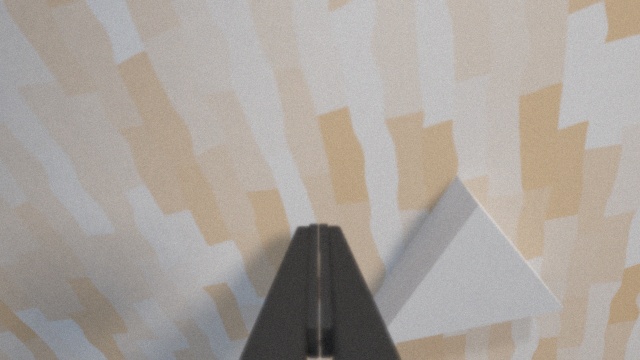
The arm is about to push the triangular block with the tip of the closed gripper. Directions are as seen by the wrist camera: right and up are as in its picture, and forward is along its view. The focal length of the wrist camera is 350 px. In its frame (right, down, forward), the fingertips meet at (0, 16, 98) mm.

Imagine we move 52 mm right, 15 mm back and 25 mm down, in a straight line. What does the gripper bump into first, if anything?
Nothing
